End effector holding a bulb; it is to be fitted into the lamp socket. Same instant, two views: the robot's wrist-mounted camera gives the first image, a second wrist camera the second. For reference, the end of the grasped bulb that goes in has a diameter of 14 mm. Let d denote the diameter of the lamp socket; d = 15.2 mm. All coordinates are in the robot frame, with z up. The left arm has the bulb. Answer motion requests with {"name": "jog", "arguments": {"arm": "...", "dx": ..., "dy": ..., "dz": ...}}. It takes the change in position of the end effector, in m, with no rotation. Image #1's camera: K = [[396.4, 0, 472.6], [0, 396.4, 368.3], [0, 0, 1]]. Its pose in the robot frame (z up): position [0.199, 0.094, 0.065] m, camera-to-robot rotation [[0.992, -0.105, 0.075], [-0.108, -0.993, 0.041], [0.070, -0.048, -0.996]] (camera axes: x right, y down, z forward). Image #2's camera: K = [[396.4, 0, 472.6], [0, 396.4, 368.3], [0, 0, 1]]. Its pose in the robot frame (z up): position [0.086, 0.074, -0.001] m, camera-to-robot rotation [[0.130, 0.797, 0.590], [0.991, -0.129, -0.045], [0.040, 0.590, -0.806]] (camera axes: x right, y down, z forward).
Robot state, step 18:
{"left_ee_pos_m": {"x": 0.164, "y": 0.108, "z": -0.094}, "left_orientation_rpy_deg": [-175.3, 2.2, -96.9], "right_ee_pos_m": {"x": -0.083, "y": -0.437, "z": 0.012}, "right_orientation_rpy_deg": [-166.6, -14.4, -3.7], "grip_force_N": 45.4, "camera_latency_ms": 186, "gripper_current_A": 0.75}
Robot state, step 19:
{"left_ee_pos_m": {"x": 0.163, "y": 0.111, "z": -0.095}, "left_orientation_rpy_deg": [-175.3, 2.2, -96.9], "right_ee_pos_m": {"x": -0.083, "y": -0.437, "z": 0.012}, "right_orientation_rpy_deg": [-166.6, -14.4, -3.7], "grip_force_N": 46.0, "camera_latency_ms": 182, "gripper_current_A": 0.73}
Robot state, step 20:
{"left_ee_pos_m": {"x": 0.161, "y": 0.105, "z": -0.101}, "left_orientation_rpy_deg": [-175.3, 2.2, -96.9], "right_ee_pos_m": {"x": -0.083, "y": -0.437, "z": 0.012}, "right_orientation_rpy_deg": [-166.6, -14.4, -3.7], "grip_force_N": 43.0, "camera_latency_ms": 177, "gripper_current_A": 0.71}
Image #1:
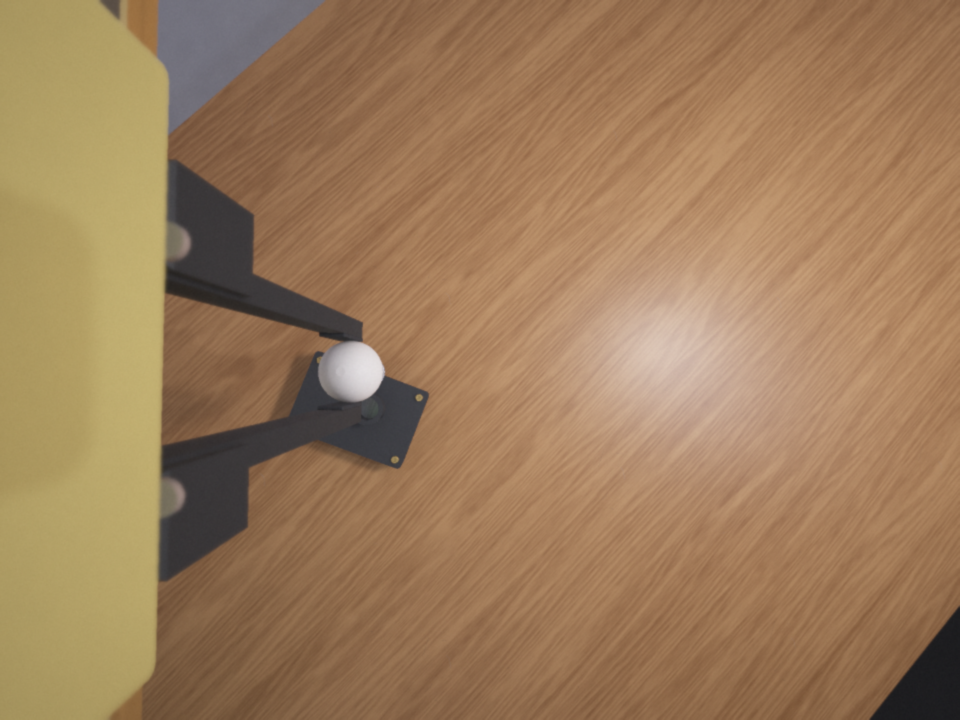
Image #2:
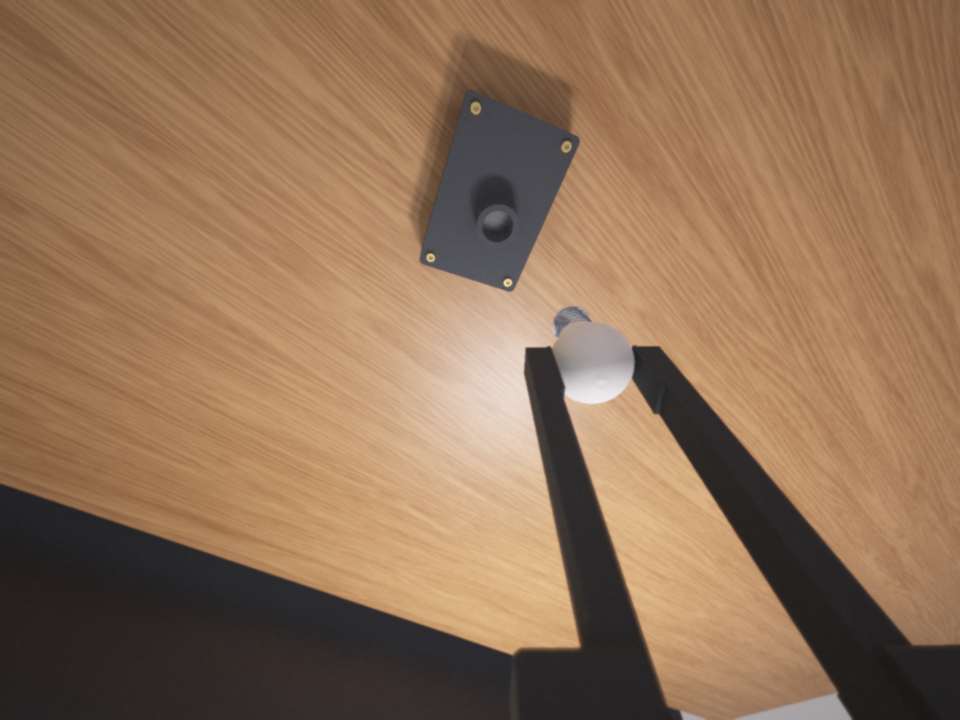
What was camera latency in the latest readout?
177 ms

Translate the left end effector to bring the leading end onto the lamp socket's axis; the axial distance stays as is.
{"name": "jog", "arguments": {"arm": "left", "dx": -0.017, "dy": -0.019, "dz": 0.000}}
